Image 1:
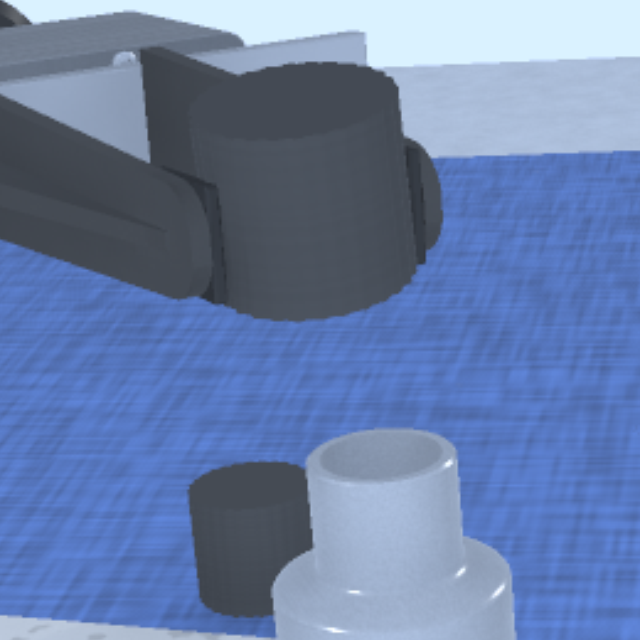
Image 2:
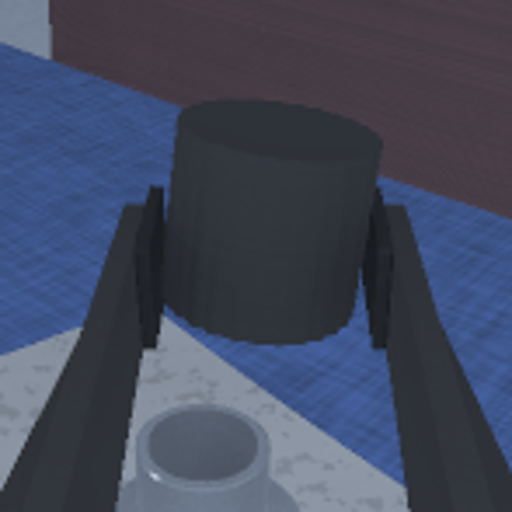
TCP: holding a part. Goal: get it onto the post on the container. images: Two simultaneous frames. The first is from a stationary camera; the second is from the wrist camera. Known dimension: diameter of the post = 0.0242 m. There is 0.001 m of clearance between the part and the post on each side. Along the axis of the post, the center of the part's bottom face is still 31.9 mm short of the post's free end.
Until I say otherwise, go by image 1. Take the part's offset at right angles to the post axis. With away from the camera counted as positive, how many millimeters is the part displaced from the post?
-4 mm
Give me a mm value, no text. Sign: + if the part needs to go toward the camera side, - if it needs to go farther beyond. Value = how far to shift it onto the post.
-4
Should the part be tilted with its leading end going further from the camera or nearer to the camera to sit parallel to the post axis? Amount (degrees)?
nearer, 8°
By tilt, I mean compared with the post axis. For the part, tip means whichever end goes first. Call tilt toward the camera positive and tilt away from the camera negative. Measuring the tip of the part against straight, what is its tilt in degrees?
-8°
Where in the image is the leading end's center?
(315, 275)
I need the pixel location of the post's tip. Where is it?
(380, 454)
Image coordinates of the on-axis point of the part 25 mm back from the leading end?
(295, 123)
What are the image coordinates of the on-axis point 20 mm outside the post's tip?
(370, 336)
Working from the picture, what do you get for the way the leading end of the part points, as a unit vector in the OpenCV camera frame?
[0.11, 0.88, 0.47]
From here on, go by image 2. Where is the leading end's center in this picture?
(256, 297)
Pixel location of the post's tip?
(202, 443)
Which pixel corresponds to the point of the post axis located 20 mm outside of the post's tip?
(202, 355)
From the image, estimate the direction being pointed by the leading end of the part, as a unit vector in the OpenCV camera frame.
[-0.13, 0.97, 0.21]
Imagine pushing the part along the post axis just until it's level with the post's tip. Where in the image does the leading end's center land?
(251, 445)
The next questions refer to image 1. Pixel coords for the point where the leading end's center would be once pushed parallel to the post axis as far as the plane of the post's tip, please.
(333, 468)
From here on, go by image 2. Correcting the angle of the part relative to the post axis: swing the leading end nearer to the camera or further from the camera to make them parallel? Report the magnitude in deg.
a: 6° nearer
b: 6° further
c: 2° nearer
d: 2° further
b
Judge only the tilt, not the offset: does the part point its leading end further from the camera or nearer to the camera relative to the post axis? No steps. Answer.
nearer
